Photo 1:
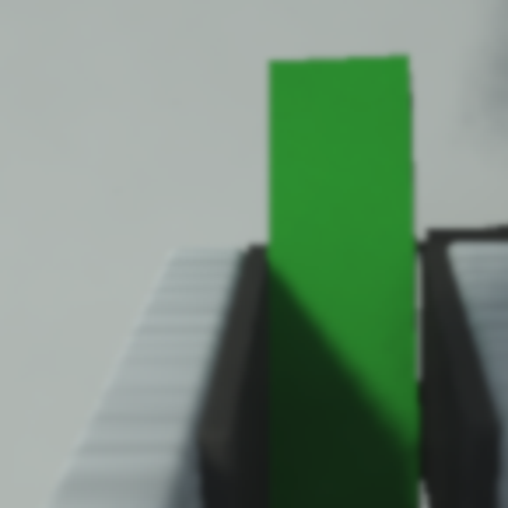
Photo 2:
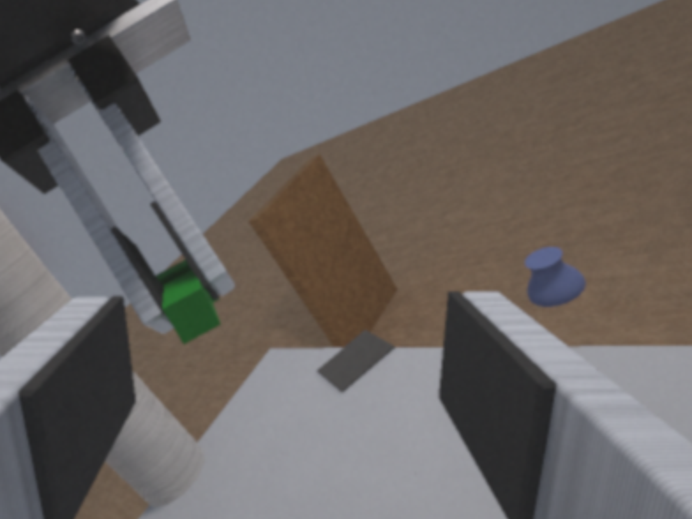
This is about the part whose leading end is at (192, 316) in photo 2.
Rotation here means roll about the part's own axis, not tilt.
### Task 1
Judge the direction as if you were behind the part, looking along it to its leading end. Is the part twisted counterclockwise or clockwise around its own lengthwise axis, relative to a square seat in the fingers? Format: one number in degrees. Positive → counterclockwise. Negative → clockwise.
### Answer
5
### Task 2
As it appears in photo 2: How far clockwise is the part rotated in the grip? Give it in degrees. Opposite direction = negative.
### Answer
5
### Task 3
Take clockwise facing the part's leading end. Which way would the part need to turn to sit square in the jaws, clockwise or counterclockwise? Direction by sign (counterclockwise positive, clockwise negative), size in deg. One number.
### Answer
5
